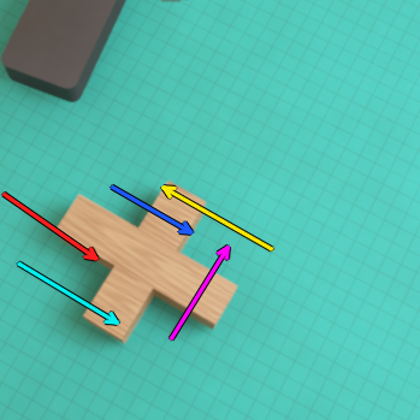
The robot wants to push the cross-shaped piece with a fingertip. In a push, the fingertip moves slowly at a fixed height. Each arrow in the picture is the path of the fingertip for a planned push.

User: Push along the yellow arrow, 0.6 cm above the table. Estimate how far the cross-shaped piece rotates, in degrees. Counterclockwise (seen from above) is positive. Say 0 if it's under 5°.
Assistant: 36
